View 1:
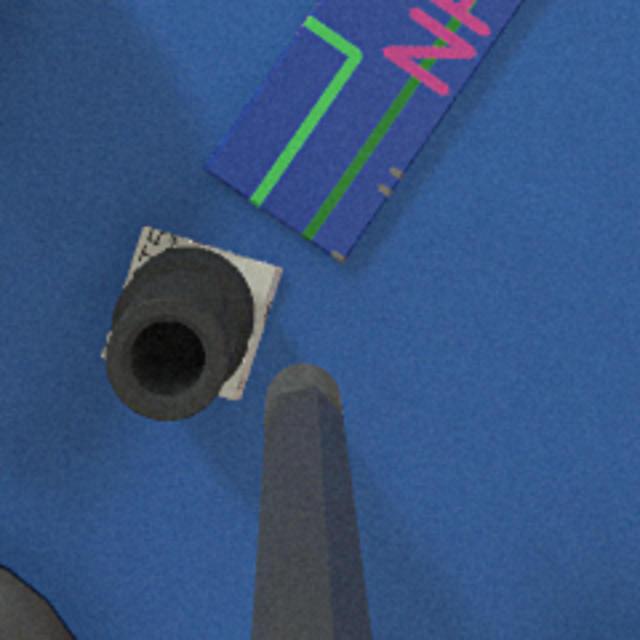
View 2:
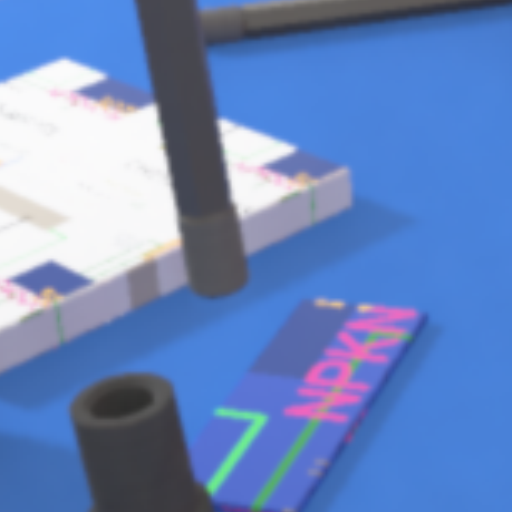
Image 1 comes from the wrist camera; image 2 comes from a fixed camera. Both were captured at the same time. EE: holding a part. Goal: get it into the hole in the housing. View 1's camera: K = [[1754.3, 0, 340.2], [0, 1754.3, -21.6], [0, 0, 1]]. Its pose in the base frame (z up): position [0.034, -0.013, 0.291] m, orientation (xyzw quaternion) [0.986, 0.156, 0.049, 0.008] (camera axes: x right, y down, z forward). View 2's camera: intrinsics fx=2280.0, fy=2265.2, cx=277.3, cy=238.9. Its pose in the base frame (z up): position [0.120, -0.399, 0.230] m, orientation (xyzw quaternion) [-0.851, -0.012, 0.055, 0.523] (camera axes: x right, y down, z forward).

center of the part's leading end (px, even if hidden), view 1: (303, 399)
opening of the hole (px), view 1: (166, 360)
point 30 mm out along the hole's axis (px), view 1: (143, 411)
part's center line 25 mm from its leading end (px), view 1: (304, 443)
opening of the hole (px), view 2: (121, 398)
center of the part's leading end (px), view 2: (220, 287)
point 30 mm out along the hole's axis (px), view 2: (82, 241)
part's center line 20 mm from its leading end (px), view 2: (199, 177)
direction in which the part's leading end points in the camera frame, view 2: [0.16, 0.90, 0.41]
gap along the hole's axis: 16 mm
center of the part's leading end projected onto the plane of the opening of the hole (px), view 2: (238, 371)
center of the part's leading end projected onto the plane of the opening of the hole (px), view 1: (305, 372)

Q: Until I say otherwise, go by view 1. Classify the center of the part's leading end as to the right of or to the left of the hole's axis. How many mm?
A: right, 20 mm

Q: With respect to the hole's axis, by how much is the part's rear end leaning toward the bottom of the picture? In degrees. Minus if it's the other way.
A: -2

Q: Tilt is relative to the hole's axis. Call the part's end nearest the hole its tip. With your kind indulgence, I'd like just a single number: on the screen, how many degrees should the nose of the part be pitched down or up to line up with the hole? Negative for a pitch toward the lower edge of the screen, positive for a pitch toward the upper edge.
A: +2°

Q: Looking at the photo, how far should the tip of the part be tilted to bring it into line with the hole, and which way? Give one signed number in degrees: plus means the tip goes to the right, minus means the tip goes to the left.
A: 2°

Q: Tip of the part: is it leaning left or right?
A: Left.
